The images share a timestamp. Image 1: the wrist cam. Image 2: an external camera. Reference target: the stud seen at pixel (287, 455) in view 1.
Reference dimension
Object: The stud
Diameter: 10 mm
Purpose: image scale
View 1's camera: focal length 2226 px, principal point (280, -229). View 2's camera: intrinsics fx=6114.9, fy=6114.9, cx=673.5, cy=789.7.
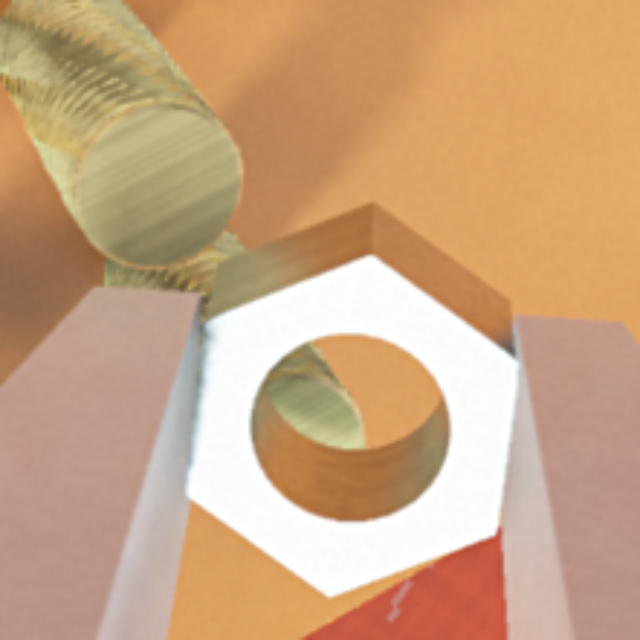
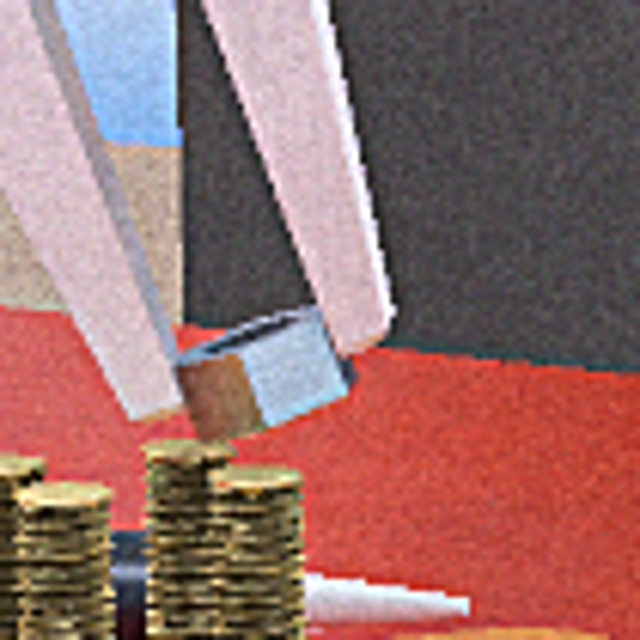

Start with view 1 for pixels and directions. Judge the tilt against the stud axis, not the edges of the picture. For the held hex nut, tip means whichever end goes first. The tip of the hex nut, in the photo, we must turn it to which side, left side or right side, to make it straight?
left
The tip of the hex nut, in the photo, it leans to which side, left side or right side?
right
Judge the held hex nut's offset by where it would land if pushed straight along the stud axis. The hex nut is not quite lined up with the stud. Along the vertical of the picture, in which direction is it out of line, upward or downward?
Upward
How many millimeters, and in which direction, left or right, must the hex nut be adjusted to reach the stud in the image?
2.4 mm, left
